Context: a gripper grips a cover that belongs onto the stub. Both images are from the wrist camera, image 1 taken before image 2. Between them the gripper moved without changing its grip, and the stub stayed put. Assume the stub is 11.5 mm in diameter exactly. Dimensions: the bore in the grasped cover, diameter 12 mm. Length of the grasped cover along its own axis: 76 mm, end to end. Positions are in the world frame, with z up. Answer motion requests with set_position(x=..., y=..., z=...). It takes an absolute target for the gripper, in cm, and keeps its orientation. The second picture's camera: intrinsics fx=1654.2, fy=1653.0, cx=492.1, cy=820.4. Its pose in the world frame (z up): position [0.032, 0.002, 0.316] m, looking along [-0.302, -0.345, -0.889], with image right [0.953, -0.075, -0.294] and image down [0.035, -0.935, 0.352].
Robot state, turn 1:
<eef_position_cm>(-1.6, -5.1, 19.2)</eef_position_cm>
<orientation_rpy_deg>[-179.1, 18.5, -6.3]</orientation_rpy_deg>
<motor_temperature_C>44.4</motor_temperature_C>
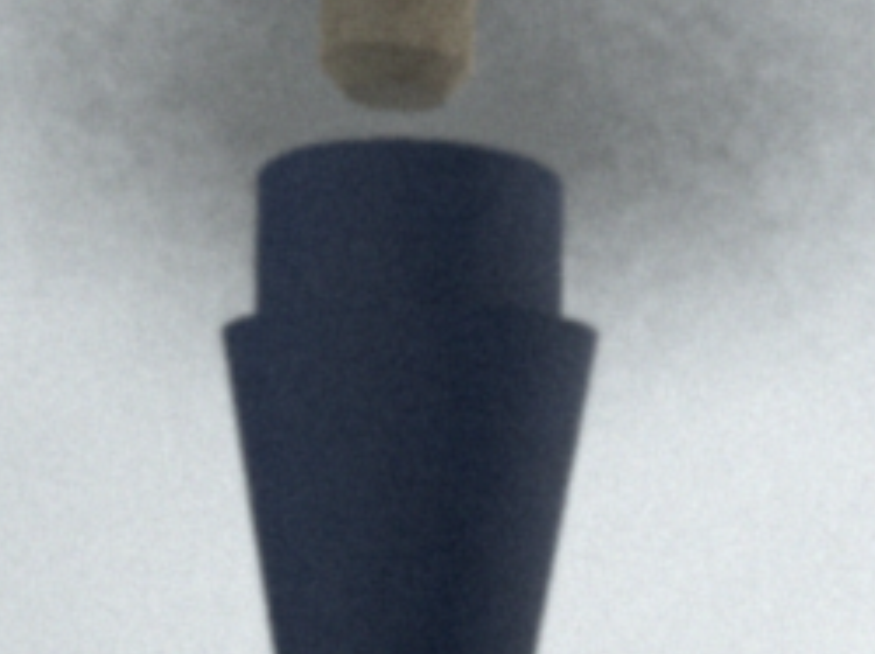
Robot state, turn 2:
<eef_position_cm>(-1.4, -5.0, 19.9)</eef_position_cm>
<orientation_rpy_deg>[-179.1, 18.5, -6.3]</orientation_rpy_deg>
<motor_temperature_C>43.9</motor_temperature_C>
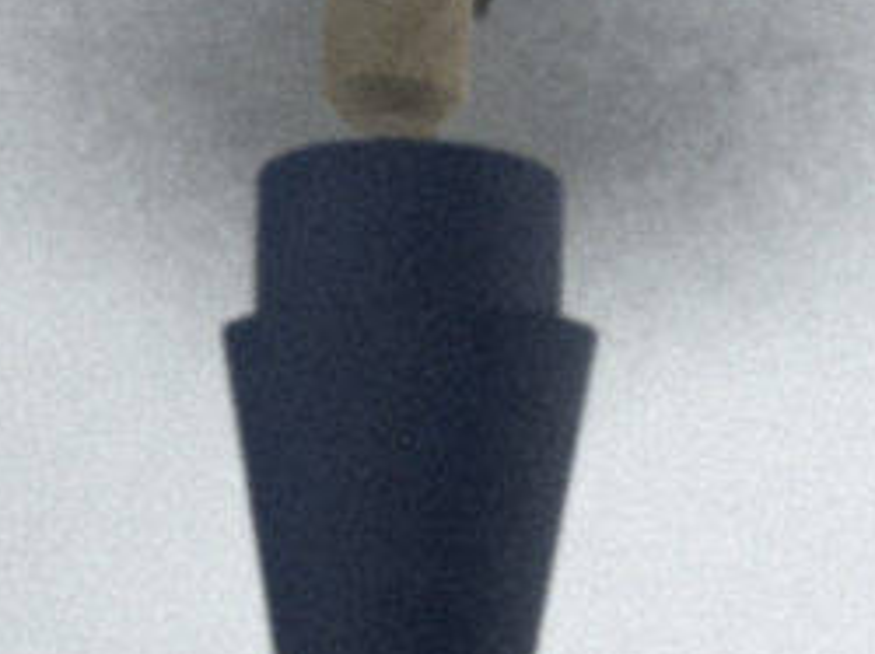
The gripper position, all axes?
(-1.4, -5.0, 19.9)

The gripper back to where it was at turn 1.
set_position(x=-1.6, y=-5.1, z=19.2)
